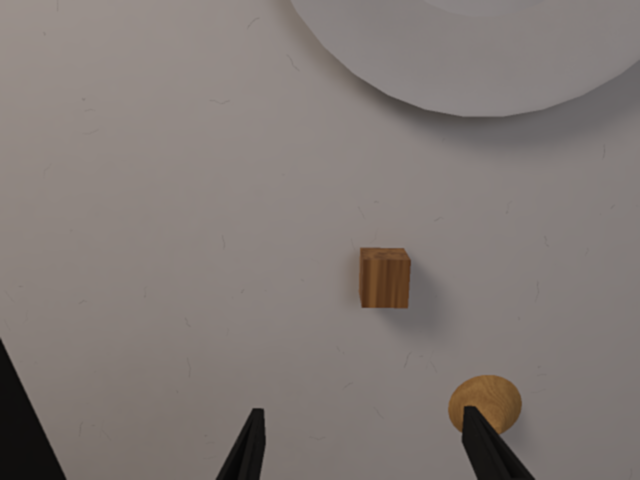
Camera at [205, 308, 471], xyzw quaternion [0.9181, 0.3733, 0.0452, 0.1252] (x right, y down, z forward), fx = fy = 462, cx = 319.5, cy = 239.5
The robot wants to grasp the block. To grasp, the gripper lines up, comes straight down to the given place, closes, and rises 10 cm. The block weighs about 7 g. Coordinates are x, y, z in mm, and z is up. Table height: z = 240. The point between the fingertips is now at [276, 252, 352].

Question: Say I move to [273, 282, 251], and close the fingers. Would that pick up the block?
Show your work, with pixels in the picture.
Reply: Open fingertips: [325, 252] and [445, 250]
Their height above the table: 11 mm
Way in: clear.
The fingers overlap it by 10 mm from their tips.
Width at the pads: 22 mm
Once gripped, the pads press on it head-on.
Weight: about 7 g
Center of mass: [383, 277], 11 mm horizontally from the middle of where it's gripped
The pads can hold that.
Answer: Yes.

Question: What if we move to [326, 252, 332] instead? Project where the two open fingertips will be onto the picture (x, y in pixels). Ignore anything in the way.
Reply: [373, 474] and [538, 472]

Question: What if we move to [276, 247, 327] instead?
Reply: [264, 388] and [431, 387]
